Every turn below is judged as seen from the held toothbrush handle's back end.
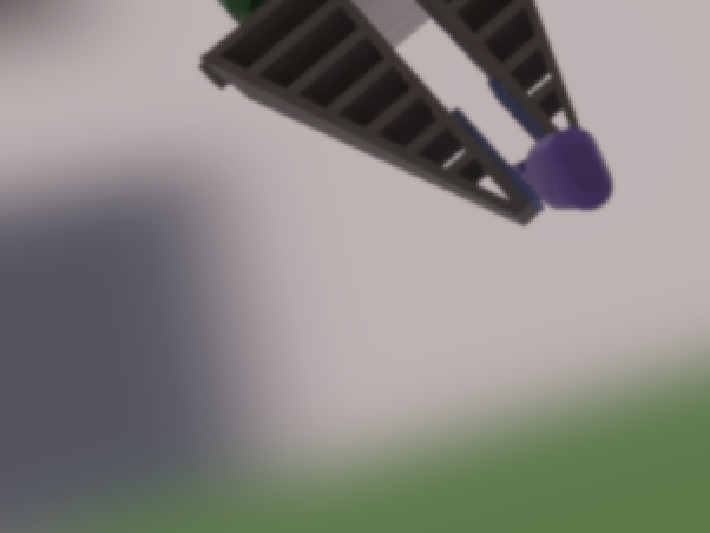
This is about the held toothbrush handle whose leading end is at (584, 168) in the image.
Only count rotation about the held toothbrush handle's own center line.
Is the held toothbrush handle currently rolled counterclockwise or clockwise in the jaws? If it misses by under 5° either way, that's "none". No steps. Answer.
counterclockwise

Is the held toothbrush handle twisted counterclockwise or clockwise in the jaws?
counterclockwise
